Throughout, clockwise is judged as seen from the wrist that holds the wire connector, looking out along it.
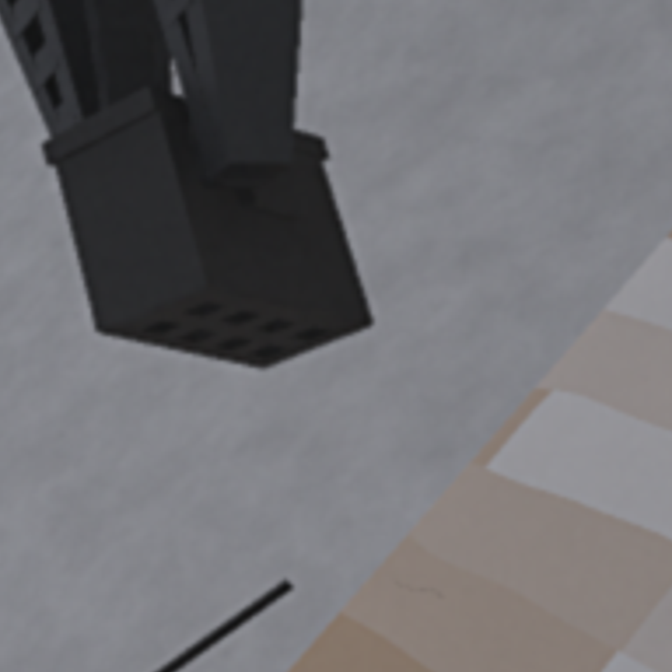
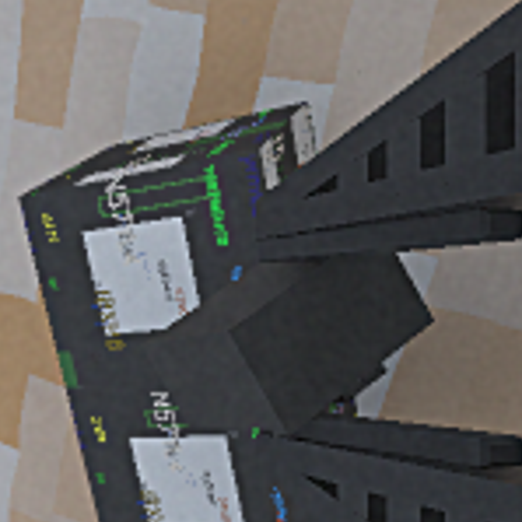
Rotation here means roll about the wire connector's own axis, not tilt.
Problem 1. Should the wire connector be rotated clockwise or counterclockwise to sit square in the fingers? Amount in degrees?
30.5° clockwise
